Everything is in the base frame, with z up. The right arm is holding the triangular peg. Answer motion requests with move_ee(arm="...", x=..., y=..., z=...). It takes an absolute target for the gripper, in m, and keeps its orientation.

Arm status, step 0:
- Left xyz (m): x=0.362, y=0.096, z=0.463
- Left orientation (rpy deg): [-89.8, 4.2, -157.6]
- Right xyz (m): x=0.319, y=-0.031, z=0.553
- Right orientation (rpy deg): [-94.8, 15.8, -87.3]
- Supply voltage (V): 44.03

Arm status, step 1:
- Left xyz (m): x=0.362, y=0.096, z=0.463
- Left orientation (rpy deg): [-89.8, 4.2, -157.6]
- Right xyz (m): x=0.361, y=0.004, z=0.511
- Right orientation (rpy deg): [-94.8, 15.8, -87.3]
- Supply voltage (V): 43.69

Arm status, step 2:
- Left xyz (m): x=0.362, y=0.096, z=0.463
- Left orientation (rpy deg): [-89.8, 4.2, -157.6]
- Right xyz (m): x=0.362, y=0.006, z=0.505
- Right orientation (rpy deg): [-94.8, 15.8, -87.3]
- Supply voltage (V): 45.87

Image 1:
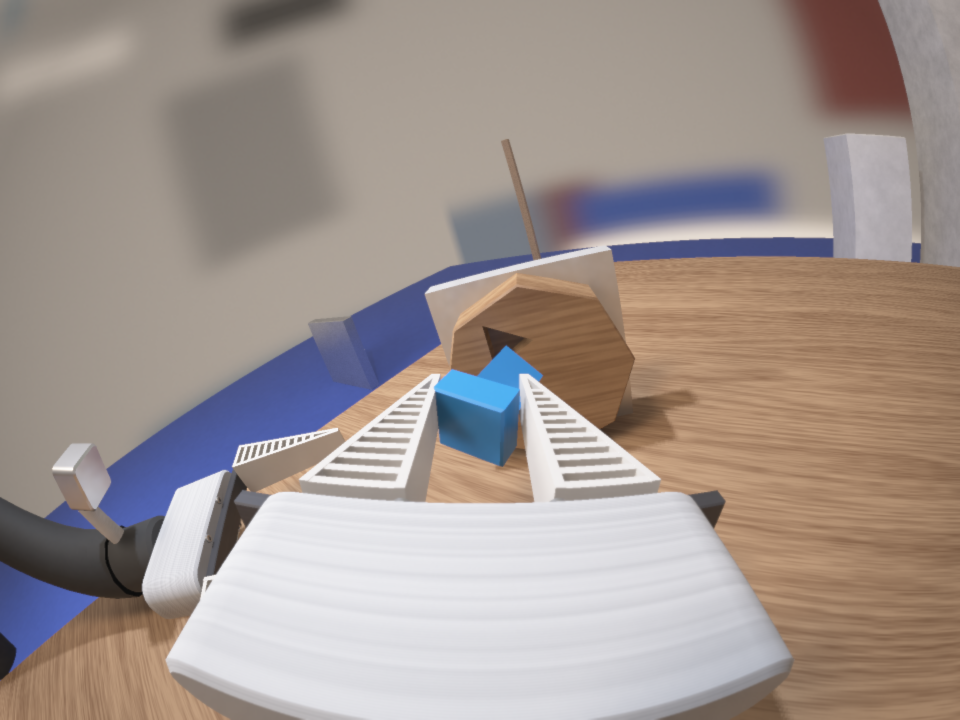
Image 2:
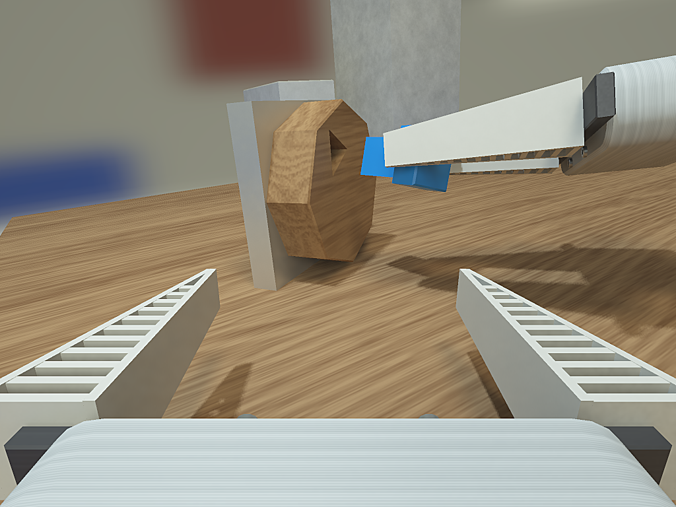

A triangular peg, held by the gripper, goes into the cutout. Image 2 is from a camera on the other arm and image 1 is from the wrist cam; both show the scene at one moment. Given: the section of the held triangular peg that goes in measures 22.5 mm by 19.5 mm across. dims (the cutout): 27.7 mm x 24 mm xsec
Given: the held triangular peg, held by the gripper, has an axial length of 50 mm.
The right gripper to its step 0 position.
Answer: move_ee(arm="right", x=0.319, y=-0.031, z=0.553)
